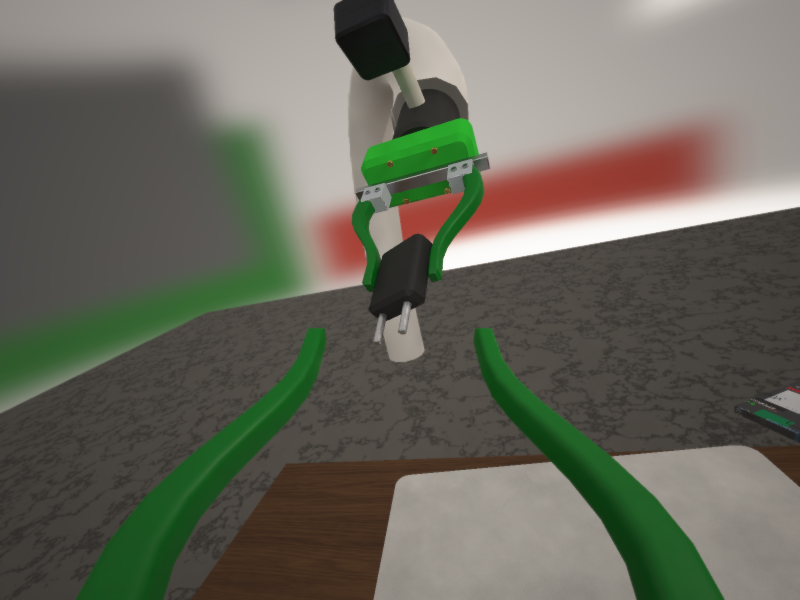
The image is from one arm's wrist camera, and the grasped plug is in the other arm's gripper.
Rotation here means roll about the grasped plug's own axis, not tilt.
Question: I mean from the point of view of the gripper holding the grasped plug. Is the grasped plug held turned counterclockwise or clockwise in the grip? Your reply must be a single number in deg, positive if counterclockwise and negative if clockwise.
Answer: -23.3
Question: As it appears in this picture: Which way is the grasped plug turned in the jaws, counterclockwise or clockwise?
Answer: counterclockwise
